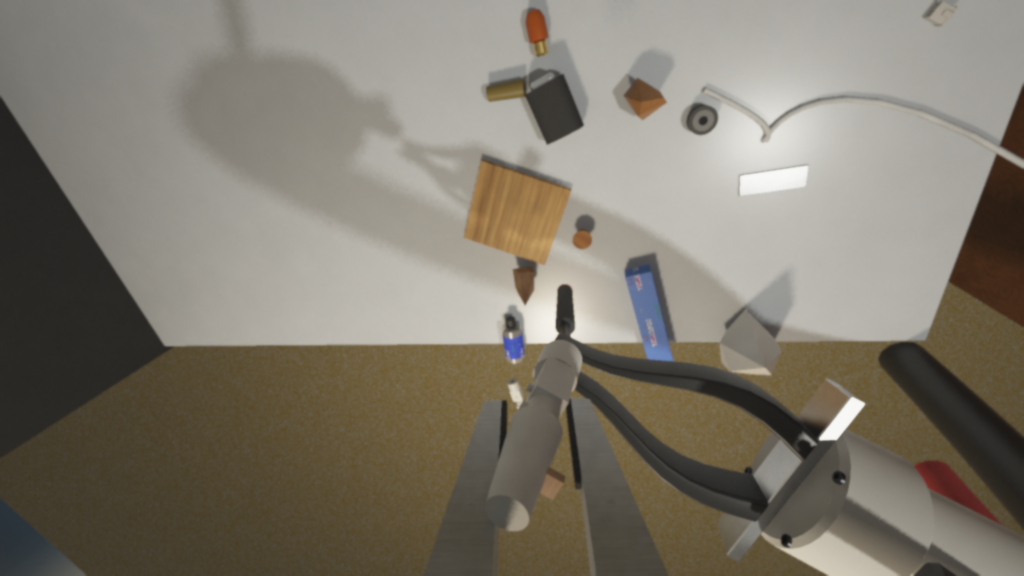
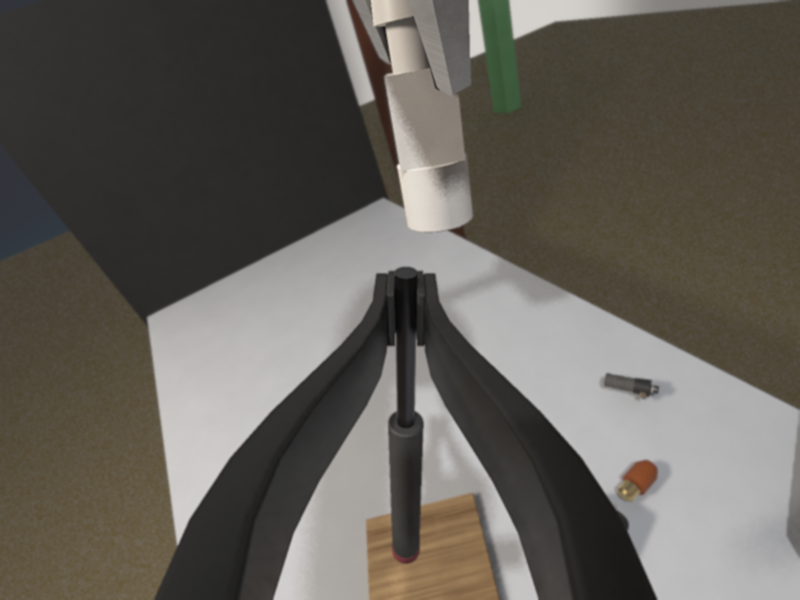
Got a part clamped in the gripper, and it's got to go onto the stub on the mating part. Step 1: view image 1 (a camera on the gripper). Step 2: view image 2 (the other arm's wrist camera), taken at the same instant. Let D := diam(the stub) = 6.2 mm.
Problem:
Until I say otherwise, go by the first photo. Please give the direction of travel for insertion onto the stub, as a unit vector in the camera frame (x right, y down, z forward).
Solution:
[0.13, -0.23, 0.96]
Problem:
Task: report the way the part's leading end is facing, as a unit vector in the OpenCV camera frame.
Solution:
[0.28, -0.33, 0.90]
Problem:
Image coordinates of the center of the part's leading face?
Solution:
[561, 357]
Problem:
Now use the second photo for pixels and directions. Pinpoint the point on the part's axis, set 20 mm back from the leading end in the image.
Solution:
[429, 141]
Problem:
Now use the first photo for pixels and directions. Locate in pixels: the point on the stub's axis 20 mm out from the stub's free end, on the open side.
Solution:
[565, 391]
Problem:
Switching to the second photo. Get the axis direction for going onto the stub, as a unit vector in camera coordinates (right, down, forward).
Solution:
[0.00, 0.82, 0.58]
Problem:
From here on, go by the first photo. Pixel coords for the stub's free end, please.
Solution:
[565, 369]
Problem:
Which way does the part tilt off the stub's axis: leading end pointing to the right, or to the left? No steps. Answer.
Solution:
Right
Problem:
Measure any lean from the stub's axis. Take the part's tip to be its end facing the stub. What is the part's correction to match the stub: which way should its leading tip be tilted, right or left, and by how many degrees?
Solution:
Left, 10 degrees
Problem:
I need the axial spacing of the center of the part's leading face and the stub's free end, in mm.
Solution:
12.0
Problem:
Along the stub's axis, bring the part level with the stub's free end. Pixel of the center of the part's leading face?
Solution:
[561, 347]
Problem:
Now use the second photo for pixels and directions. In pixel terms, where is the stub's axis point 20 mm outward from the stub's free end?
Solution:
[405, 200]
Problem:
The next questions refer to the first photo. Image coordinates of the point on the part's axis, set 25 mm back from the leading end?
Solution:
[549, 392]
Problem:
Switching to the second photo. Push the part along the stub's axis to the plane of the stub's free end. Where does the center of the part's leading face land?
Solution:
[438, 260]
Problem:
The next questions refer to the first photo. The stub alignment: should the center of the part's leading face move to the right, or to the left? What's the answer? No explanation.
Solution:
Right
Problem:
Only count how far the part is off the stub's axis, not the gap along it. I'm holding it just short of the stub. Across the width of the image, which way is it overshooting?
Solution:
To the left.
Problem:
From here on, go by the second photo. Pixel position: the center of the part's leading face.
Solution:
[440, 220]
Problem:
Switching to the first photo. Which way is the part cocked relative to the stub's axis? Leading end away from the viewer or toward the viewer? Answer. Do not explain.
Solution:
Toward
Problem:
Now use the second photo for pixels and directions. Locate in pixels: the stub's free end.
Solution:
[405, 272]
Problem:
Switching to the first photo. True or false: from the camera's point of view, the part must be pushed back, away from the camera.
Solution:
True
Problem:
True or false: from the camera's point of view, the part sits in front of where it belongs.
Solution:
True
